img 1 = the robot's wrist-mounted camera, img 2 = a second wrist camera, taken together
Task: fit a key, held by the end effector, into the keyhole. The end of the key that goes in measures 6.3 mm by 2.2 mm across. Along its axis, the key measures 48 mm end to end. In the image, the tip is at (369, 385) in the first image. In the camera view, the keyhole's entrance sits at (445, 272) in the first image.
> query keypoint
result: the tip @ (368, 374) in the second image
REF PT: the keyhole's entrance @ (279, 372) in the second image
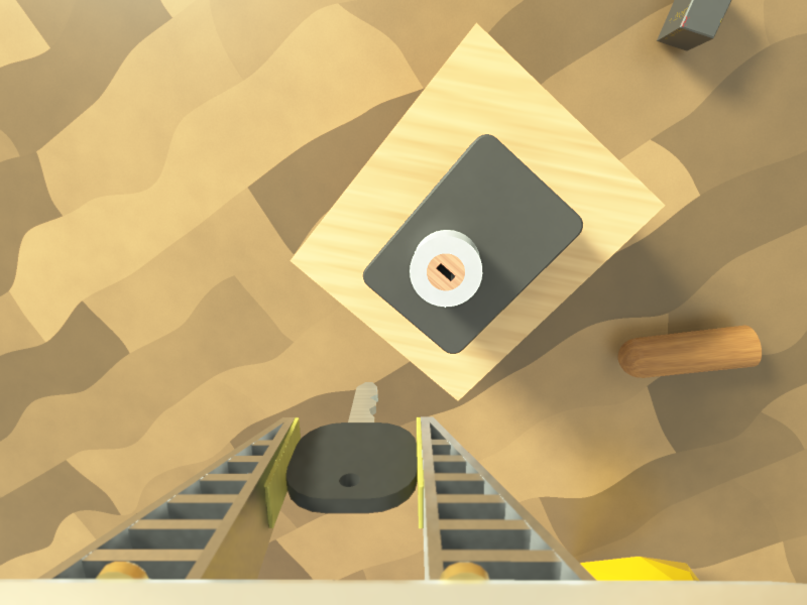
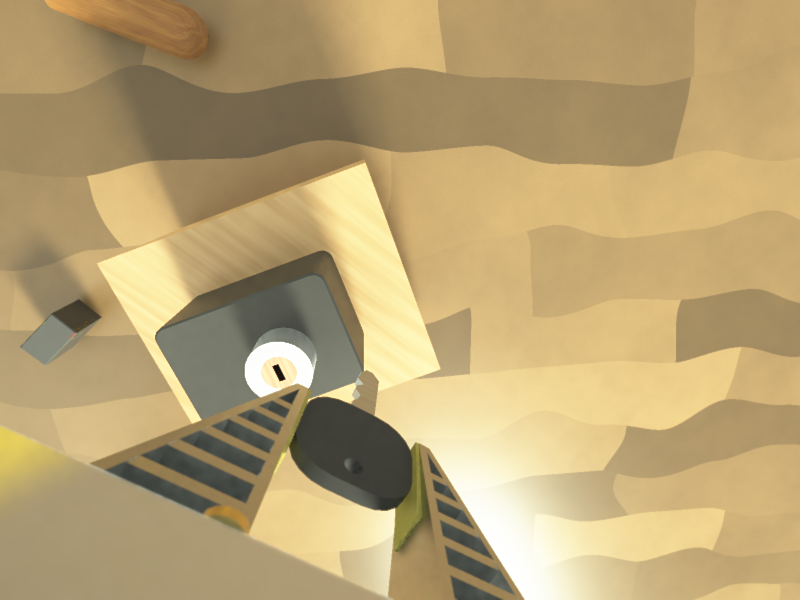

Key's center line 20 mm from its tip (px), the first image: (362, 423)
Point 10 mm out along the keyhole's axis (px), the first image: (445, 280)
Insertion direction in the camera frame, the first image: [0.11, -0.30, 0.95]
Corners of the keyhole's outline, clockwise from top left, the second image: (271, 366), (278, 363), (286, 379), (279, 381)
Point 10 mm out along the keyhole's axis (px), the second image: (273, 386)
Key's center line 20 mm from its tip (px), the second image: (361, 410)
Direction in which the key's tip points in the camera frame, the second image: [0.01, -0.28, 0.96]
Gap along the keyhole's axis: 28.7 mm
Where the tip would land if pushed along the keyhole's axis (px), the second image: (367, 335)
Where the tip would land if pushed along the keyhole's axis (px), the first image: (384, 346)

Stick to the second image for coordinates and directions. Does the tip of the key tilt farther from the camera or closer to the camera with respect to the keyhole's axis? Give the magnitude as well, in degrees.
1° farther

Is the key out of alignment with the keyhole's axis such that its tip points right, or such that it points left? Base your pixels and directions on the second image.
Right

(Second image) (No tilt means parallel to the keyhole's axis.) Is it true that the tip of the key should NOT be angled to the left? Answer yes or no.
no

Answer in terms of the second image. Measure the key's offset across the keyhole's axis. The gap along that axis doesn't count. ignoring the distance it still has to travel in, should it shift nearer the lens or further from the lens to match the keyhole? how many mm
further from the lens, 19.3 mm

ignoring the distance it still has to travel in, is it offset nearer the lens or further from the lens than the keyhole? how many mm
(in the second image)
nearer the lens, 19.3 mm

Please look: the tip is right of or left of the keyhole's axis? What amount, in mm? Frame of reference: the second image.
26.9 mm right

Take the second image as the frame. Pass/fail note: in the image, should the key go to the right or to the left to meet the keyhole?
To the left

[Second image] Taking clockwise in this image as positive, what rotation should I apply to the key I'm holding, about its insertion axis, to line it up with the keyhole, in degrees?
+41°

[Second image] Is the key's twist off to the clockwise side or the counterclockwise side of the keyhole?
counterclockwise
